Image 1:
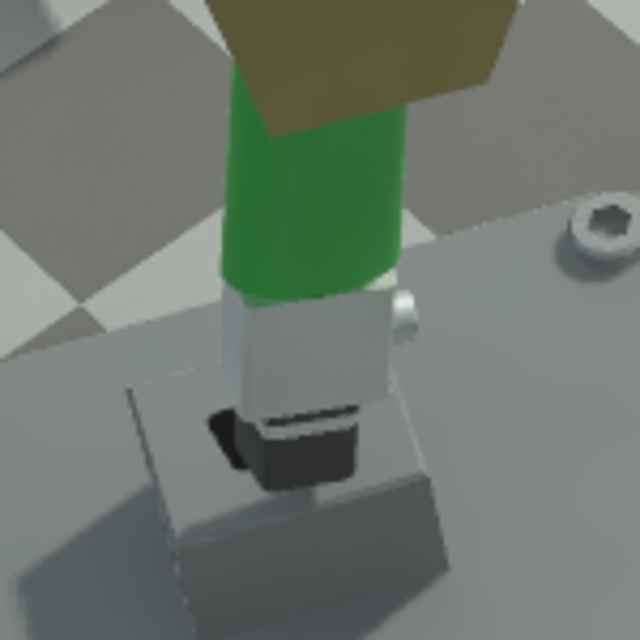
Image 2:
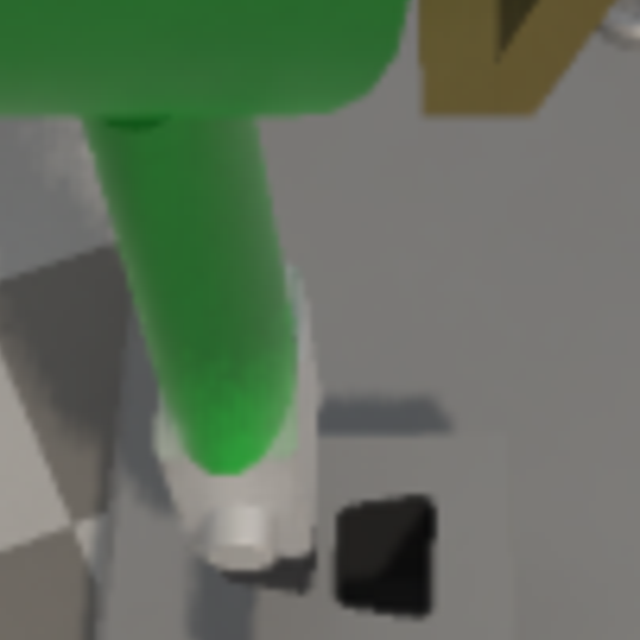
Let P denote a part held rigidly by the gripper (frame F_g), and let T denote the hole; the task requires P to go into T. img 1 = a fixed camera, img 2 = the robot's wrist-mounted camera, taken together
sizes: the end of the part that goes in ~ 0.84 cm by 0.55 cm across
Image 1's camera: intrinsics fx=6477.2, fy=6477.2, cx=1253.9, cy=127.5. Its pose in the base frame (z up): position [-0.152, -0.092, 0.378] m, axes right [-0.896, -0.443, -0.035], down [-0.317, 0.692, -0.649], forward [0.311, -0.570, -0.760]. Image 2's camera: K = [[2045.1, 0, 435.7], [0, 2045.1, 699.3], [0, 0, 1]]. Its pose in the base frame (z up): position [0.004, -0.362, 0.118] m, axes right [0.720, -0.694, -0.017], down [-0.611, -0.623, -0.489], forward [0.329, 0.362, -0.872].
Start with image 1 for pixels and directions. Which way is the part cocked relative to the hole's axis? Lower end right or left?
left
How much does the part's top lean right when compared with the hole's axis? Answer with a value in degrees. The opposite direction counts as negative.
11
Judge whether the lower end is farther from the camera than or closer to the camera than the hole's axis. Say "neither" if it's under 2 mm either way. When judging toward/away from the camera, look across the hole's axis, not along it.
closer
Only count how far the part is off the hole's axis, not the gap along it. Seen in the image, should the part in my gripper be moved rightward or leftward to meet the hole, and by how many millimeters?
Leftward, 1.2 mm
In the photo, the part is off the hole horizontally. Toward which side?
The right side
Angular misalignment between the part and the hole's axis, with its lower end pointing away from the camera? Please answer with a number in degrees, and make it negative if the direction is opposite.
-1
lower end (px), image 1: [300, 459]
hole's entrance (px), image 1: [275, 429]
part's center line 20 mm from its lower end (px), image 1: [310, 267]
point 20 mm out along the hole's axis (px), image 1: [232, 251]
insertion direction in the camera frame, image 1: [0.03, 0.65, 0.76]
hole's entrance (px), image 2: [384, 555]
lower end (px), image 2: [269, 529]
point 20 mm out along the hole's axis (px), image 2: [369, 341]
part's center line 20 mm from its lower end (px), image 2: [231, 366]
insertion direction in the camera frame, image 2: [0.02, 0.49, 0.87]
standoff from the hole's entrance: 4.0 mm
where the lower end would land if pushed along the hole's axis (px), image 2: [275, 567]
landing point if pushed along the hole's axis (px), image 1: [308, 494]
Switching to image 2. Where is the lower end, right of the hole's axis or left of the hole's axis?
left
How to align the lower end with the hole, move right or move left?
right
